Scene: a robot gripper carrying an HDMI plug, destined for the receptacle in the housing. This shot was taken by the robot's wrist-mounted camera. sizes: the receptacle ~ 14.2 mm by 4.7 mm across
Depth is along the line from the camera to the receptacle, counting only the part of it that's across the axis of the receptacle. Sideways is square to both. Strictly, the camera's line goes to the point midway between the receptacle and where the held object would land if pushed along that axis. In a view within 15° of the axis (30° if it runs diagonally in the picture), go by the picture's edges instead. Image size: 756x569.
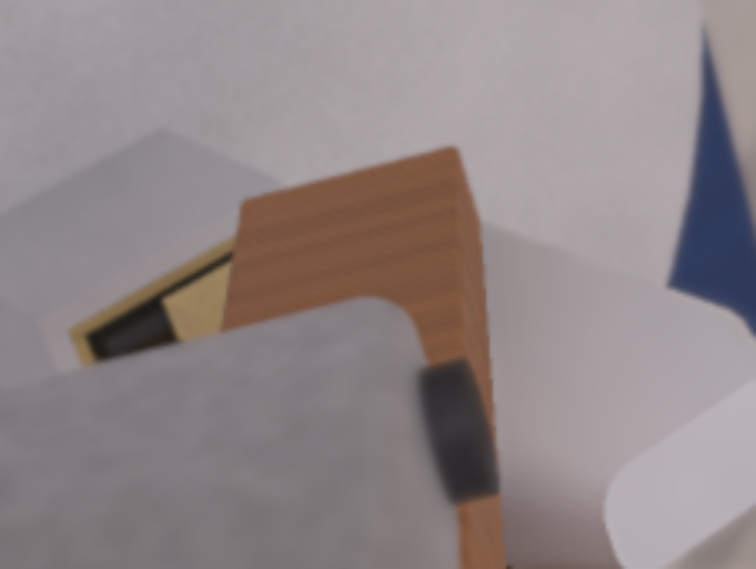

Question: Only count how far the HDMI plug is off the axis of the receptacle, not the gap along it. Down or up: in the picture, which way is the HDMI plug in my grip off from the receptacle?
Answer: up

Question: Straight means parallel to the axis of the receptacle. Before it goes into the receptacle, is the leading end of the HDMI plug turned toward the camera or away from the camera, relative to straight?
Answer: away

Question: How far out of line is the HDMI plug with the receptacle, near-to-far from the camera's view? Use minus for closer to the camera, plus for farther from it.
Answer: -4.2 mm

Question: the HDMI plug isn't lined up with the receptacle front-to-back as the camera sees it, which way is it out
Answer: forward, toward the camera
